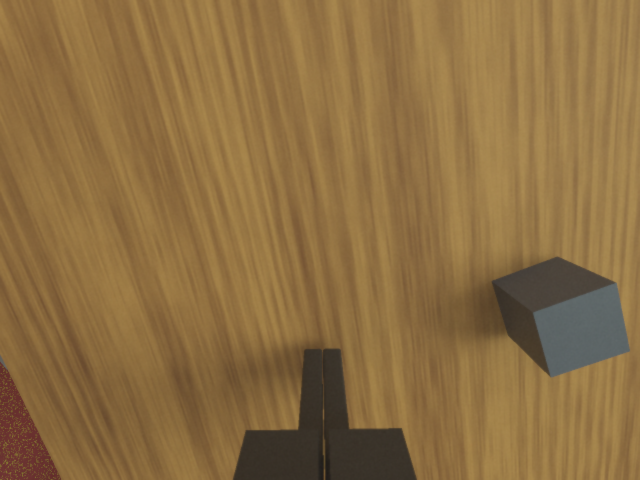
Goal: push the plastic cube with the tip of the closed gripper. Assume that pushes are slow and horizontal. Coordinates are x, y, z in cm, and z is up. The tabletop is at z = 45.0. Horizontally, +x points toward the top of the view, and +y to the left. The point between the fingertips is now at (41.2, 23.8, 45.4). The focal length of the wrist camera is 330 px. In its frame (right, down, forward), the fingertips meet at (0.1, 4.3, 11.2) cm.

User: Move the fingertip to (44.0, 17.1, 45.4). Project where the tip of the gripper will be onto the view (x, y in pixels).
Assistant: (534, 289)

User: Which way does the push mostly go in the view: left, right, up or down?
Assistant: right

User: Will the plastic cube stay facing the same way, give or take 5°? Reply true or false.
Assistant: false

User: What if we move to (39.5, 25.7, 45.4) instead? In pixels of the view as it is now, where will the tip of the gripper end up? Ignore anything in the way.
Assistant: (269, 407)

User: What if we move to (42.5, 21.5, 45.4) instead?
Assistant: (395, 331)
